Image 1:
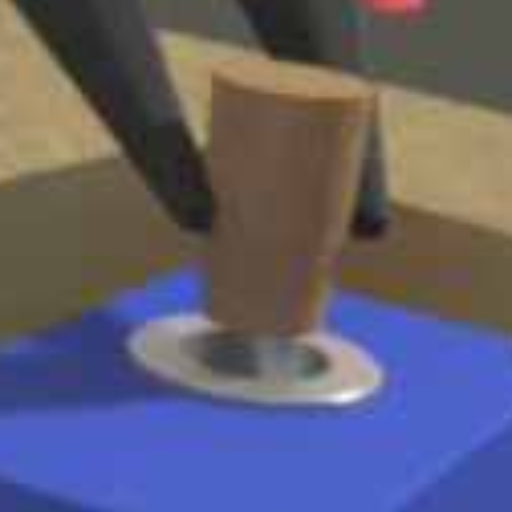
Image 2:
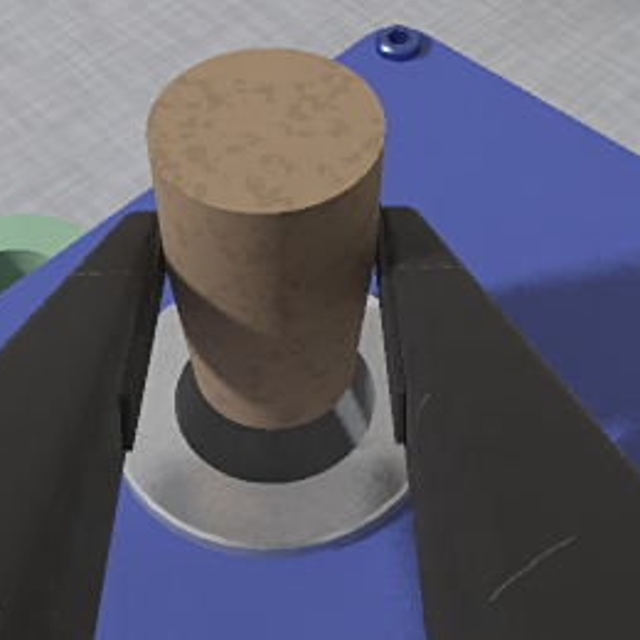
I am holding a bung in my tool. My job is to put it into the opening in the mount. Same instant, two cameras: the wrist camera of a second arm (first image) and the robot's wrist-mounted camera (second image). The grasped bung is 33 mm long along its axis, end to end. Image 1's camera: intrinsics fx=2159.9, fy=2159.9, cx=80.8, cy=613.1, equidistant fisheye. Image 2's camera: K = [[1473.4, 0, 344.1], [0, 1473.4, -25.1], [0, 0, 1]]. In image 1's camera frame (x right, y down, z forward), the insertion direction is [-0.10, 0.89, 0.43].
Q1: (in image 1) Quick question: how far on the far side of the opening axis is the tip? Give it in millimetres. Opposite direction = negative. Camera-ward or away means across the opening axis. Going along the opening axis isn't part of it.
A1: -0.3
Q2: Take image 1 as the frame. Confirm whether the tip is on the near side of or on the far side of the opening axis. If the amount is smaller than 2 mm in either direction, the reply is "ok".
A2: ok
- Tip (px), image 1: x=261, y=318
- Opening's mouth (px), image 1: x=256, y=354
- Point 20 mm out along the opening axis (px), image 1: x=275, y=213
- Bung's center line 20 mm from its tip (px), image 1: x=280, y=175
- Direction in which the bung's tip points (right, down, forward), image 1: [-0.10, 0.89, 0.44]
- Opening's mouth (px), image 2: x=275, y=395
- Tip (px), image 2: x=274, y=360
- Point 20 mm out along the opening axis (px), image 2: x=270, y=267
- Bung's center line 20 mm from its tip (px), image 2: x=269, y=227
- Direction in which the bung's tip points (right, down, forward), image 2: [-0.01, 0.79, 0.61]
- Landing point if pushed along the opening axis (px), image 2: x=276, y=392
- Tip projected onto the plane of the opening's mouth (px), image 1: x=256, y=354
